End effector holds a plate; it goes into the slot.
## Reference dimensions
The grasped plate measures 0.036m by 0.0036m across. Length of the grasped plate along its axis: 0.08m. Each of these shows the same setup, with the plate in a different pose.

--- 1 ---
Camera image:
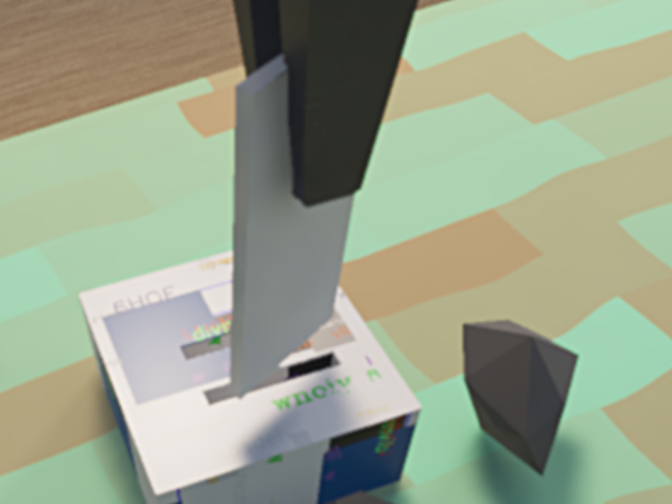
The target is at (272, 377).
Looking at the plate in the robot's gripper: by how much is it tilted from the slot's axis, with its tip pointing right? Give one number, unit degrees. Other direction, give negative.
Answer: -2.1

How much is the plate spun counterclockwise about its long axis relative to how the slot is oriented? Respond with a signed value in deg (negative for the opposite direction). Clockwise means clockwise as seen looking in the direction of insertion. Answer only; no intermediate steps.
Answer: +27.0

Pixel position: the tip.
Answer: (282, 354)

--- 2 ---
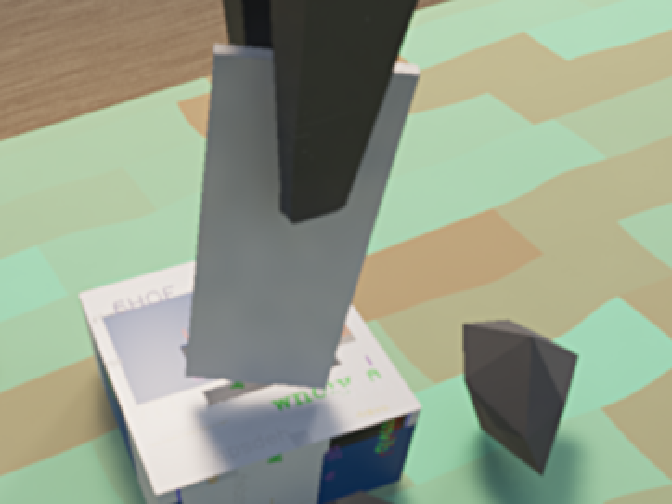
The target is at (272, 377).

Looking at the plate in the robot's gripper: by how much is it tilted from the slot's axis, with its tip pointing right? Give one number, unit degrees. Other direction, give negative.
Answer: -7.2

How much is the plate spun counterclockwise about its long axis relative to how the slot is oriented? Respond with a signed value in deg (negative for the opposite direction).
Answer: -22.5

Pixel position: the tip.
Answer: (255, 378)

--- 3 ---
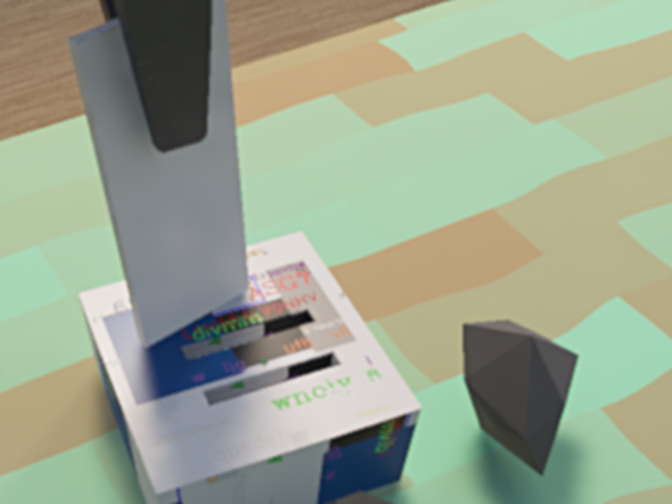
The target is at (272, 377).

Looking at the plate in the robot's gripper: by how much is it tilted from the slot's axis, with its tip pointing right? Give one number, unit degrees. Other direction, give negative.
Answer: +3.8

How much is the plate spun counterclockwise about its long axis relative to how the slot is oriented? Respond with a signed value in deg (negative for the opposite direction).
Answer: +16.1

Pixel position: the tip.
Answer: (195, 315)

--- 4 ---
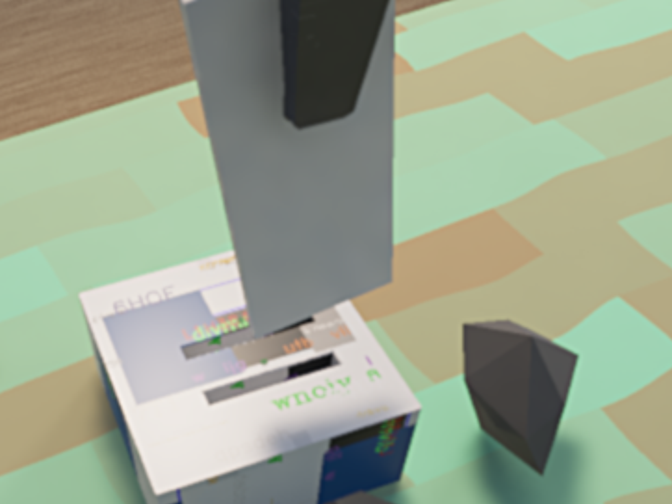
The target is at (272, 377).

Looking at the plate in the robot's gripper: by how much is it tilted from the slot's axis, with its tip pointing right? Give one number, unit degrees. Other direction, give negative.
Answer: +8.1

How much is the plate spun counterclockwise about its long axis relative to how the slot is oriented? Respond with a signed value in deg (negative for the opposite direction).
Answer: 0.0

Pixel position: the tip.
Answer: (321, 306)

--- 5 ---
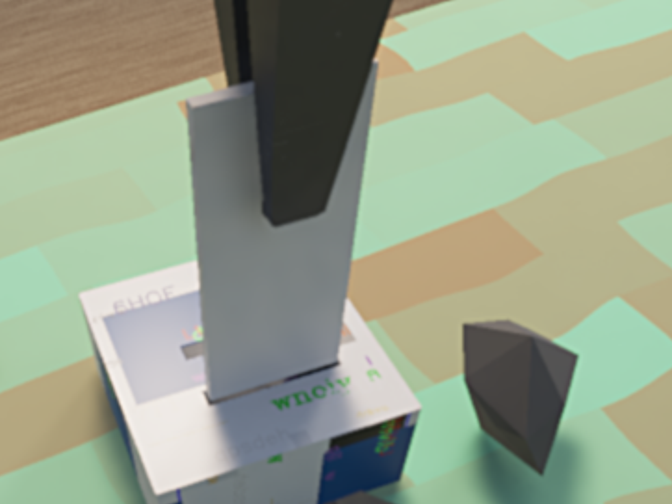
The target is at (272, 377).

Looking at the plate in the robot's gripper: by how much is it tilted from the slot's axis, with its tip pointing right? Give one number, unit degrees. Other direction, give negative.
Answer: 0.0

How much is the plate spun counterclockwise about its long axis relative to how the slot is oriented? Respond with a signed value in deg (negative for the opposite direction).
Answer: 0.0

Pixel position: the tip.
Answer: (272, 376)

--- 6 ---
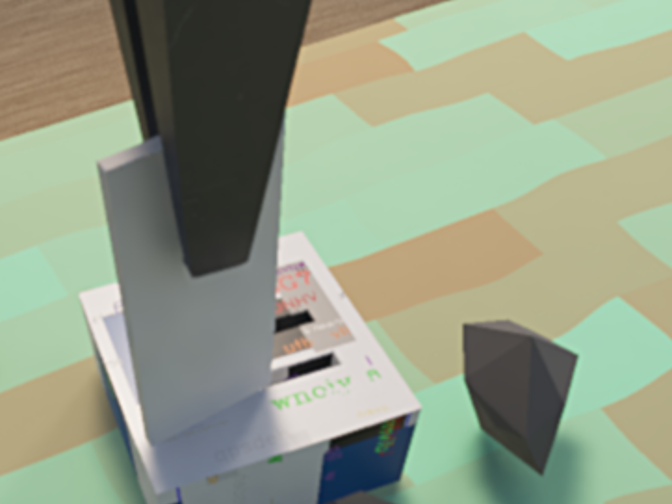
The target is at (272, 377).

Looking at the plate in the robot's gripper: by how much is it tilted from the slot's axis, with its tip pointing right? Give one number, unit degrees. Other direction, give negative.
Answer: -0.7

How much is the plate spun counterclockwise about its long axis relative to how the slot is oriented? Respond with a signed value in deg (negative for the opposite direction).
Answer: +11.9

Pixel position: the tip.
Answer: (209, 410)

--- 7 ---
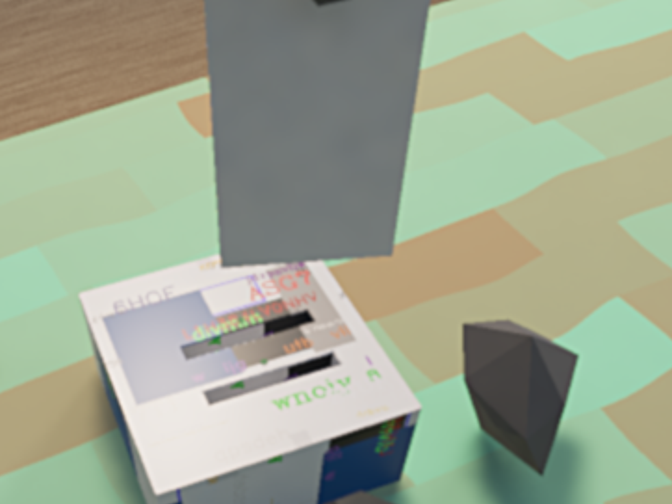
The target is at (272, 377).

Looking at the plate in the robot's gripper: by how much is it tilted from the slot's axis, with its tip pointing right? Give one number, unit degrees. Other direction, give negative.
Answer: +1.4

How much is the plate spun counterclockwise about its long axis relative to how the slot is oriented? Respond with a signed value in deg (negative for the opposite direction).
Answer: -17.8

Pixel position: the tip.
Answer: (305, 257)
